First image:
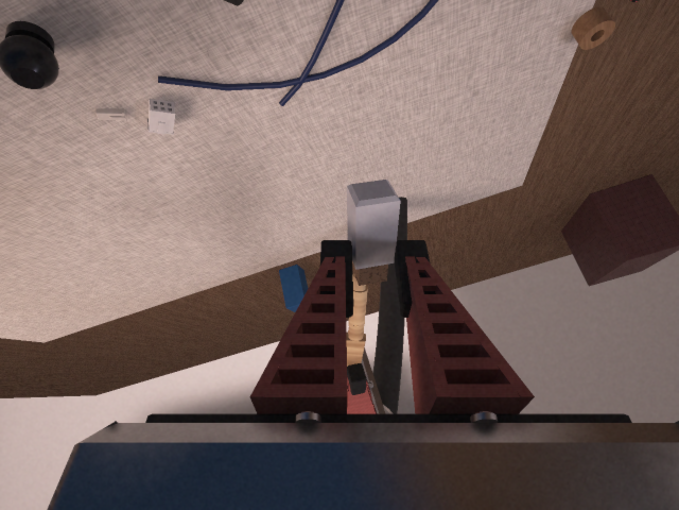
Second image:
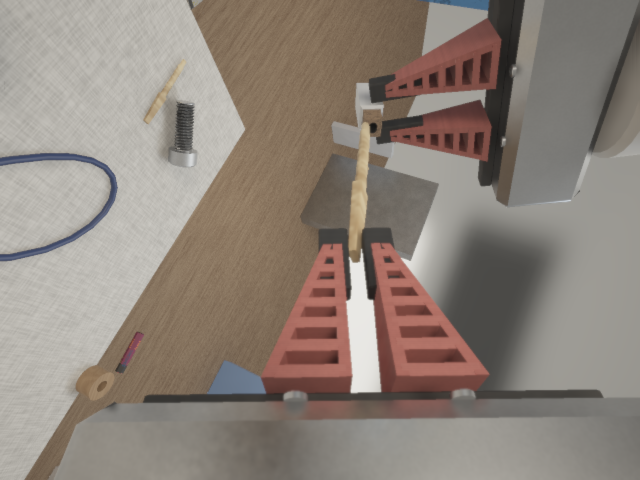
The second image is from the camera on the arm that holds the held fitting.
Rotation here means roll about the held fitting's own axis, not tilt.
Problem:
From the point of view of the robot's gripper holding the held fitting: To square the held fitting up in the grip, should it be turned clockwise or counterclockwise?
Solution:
clockwise

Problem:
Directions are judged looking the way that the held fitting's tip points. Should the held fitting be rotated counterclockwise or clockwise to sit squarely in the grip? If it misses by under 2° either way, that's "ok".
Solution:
clockwise

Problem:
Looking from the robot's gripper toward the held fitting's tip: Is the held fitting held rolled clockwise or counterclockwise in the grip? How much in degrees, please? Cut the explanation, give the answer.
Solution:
18° counterclockwise

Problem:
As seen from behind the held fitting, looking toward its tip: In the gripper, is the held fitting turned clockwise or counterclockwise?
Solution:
counterclockwise

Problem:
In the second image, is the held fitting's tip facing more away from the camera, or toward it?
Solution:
away
